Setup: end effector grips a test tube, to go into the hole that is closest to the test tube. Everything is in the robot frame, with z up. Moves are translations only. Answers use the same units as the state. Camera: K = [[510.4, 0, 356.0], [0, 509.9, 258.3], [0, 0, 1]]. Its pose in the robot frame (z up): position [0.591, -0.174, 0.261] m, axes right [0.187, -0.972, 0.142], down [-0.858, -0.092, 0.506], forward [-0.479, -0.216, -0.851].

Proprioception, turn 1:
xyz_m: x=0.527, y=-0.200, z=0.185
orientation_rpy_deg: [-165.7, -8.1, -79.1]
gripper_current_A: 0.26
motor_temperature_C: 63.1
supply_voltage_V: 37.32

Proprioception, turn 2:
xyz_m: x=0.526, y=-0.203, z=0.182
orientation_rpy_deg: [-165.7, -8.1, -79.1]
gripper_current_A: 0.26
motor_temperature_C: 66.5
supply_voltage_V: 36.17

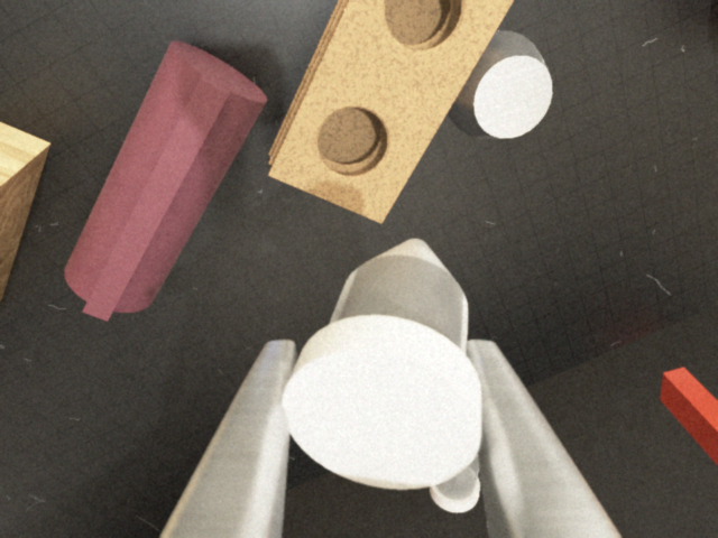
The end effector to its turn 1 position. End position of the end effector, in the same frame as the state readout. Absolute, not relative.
x=0.527, y=-0.200, z=0.185
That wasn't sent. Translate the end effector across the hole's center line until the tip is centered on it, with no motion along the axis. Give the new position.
x=0.526, y=-0.198, z=0.182
